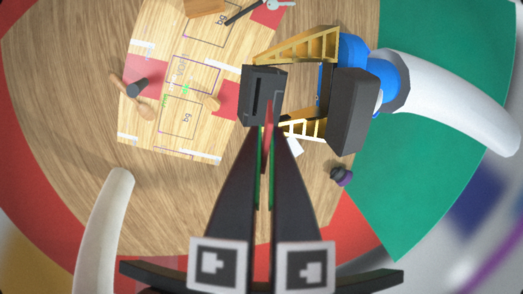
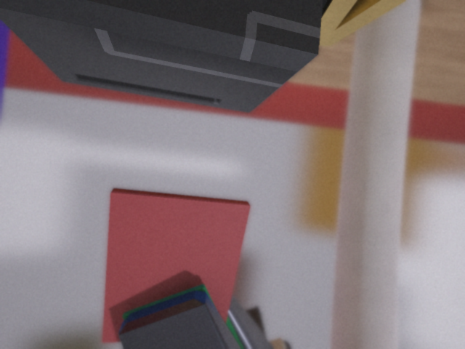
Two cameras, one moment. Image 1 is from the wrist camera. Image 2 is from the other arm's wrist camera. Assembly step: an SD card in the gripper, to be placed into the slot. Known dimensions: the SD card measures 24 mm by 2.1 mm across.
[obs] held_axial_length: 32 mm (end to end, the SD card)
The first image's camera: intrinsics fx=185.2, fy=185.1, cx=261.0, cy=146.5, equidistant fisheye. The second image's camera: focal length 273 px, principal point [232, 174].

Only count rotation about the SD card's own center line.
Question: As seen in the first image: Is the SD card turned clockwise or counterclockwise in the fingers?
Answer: clockwise
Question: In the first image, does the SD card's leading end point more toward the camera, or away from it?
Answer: away
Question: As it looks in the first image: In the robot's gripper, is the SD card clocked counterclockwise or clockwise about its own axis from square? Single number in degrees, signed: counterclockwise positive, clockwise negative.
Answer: -6
